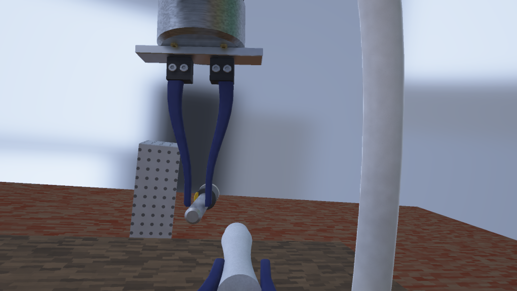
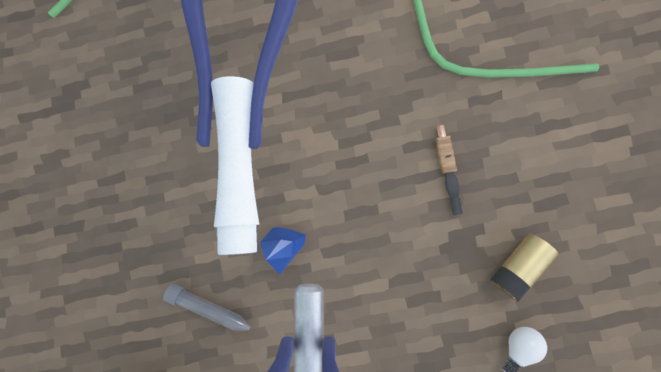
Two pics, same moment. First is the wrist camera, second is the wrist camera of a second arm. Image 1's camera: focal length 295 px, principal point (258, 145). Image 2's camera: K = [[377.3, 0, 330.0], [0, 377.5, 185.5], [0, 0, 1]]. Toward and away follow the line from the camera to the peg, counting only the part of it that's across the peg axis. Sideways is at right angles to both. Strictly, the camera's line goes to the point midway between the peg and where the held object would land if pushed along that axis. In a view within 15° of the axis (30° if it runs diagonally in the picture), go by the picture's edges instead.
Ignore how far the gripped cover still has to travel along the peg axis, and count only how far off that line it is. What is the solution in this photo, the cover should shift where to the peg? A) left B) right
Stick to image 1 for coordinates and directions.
A
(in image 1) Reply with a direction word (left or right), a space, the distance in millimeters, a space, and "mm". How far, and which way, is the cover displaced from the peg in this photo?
right 29.3 mm
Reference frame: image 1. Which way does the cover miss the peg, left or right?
right
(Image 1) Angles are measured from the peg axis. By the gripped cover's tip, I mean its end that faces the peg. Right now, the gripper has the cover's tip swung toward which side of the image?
Left
